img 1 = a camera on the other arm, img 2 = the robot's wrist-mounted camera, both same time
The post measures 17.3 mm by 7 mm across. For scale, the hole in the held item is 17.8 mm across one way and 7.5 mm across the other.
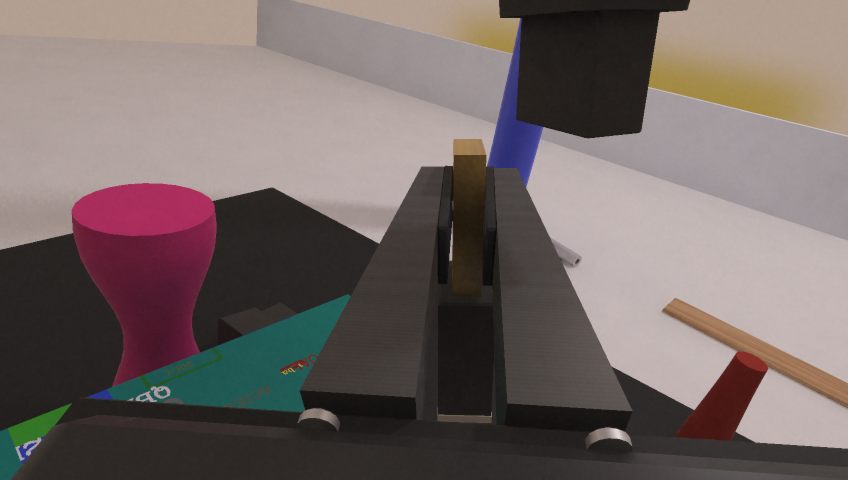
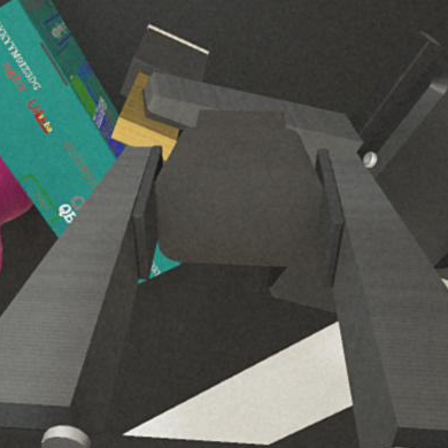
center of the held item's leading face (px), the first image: (573, 125)
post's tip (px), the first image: (468, 146)
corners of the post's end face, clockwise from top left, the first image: (453, 139), (481, 138), (486, 154), (453, 154)
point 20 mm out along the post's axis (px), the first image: (470, 53)
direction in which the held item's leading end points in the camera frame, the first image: [0.02, 0.92, 0.39]
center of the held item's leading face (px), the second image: (240, 130)
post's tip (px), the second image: (143, 139)
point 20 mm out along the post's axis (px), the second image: (131, 175)
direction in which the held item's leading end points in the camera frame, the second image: [0.10, -0.59, 0.80]
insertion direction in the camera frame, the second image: [0.09, -0.59, 0.80]
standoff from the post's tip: 8.3 mm
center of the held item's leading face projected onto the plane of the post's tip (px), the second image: (240, 116)
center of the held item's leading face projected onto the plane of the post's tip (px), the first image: (568, 170)

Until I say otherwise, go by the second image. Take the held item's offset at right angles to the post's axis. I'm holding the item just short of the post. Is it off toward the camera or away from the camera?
It's off toward the camera.

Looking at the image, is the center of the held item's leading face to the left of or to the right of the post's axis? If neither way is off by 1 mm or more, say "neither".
right

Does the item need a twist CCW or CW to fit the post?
It needs a 24.3° twist CW.

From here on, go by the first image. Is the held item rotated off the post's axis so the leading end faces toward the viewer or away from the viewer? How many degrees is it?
0.2° toward
